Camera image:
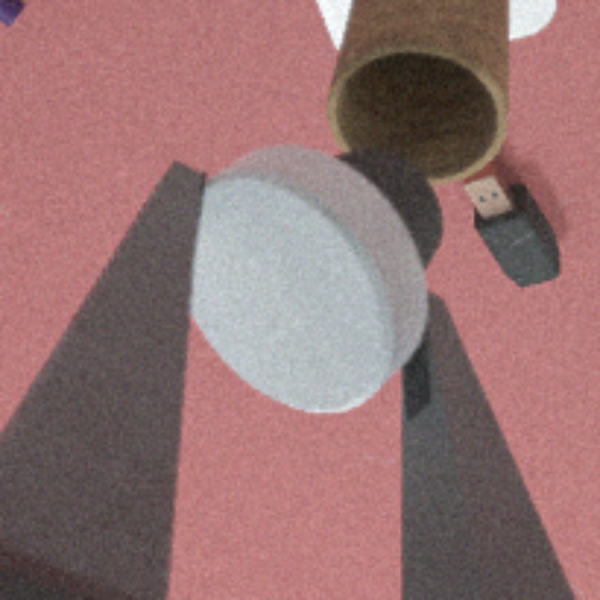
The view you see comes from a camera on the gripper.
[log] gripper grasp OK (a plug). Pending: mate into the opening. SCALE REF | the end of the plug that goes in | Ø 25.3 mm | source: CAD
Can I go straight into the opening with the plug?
Not yet. Swing the plug's rear end 26.6° right and 10.3° farther from the camera, pivoting on its leading end. Move the plug 2.9 mm right and 4.3 mm closer to the camera. Then guide it straight in.
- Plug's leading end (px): [384, 209]
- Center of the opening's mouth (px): [415, 118]
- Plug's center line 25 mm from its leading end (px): [286, 286]
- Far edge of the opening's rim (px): [406, 179]
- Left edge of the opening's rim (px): [335, 107]
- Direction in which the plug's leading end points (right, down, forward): [0.58, -0.32, 0.75]
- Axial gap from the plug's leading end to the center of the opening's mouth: 17.3 mm
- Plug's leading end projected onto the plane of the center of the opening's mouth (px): [395, 137]
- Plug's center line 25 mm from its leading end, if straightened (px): [364, 337]
